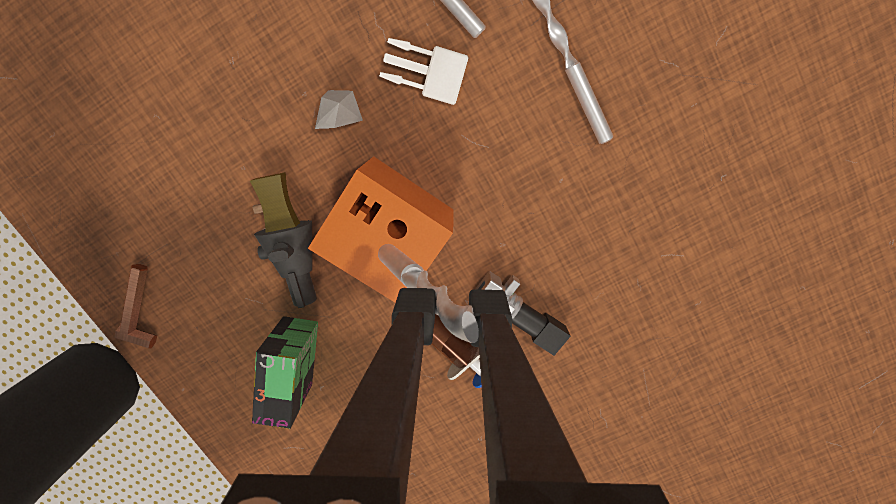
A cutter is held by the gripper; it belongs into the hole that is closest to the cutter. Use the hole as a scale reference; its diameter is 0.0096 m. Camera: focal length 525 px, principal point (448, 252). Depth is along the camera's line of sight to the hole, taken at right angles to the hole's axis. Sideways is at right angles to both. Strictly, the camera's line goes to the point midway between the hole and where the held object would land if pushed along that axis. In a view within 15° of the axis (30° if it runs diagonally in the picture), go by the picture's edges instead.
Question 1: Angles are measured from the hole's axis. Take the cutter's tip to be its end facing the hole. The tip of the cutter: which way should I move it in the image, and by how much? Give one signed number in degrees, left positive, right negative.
-14°
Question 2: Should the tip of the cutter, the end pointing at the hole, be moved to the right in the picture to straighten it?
Yes
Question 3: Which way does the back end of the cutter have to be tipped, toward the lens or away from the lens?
Away from the lens
